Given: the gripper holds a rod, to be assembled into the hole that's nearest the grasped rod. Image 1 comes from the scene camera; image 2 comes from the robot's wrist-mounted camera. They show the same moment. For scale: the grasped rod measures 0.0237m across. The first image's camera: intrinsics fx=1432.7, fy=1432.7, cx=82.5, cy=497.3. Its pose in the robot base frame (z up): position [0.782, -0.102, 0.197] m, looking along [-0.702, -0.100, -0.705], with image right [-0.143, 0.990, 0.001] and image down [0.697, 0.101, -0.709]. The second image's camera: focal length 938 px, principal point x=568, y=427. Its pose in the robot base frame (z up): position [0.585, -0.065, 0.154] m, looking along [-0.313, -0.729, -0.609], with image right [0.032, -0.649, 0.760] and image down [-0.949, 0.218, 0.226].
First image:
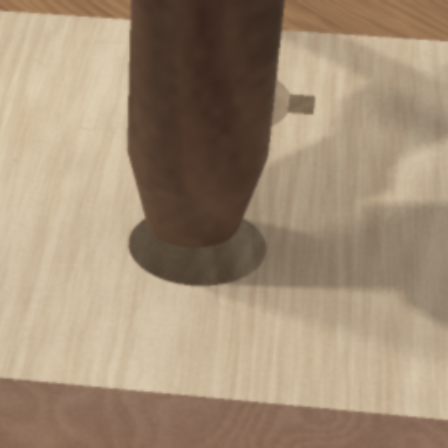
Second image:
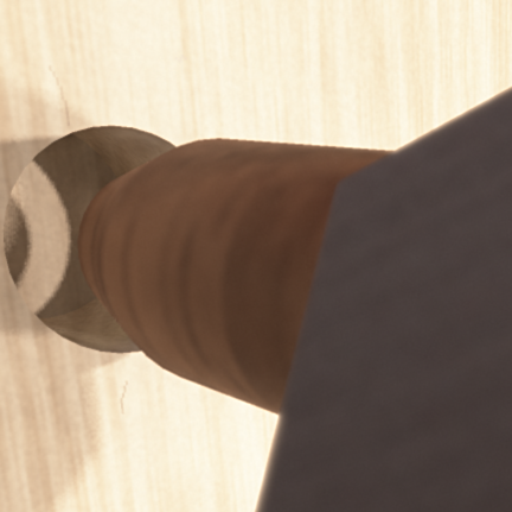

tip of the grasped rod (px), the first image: x=192, y=220
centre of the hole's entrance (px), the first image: x=197, y=244
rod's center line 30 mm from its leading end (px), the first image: x=203, y=61
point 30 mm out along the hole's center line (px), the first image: x=207, y=89
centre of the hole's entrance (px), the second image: x=125, y=242
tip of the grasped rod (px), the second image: x=157, y=249
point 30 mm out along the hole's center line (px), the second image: x=284, y=278
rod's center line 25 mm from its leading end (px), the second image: x=293, y=279
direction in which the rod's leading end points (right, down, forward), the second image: [-0.76, -0.23, 0.61]
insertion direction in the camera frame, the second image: [-0.76, -0.23, 0.61]
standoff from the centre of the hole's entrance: 4.8 mm
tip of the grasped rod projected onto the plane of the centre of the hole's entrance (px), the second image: x=135, y=244
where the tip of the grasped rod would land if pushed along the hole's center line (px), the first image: x=191, y=243
